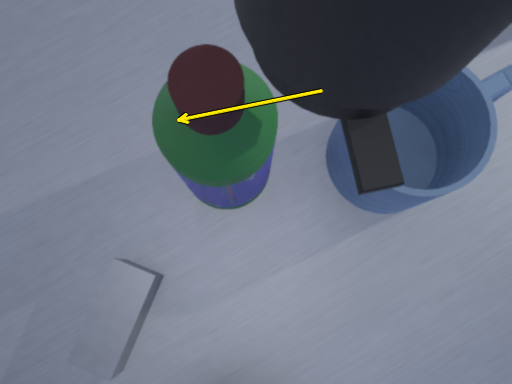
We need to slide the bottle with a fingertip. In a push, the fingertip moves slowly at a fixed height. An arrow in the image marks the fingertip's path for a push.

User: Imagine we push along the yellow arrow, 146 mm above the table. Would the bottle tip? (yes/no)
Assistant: yes
